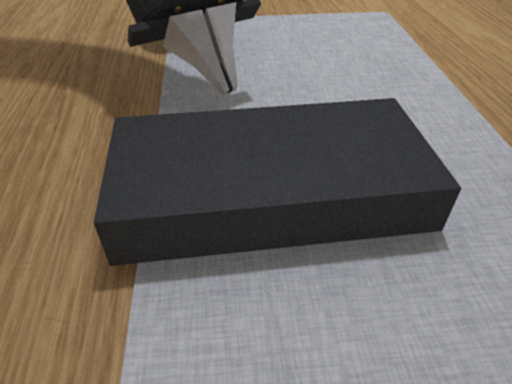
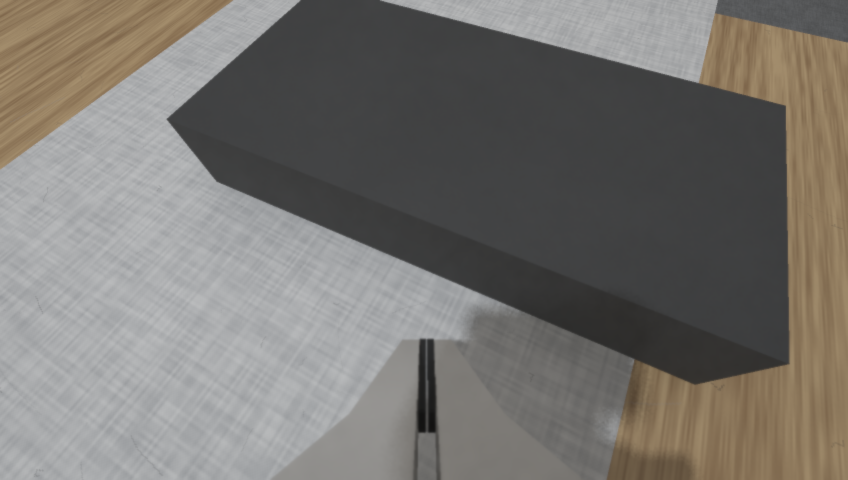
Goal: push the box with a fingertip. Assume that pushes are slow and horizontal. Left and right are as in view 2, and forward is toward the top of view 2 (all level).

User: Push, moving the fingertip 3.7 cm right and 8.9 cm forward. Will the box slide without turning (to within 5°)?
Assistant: No.

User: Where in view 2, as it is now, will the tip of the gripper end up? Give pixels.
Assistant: [526, 99]

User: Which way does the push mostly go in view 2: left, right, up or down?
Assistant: up

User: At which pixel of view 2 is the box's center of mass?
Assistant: [472, 147]

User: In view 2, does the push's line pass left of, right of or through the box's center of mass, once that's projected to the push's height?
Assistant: Right of it

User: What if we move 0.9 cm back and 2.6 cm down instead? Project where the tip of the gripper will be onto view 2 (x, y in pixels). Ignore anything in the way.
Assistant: [426, 400]

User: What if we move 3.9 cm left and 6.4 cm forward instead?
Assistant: [310, 152]

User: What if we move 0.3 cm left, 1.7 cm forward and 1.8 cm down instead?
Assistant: [417, 304]

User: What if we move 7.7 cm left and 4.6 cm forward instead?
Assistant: [177, 198]

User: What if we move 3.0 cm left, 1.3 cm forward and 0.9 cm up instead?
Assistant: [304, 287]

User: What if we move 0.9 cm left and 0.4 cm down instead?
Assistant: [390, 351]

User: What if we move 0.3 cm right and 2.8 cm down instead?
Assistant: [436, 368]
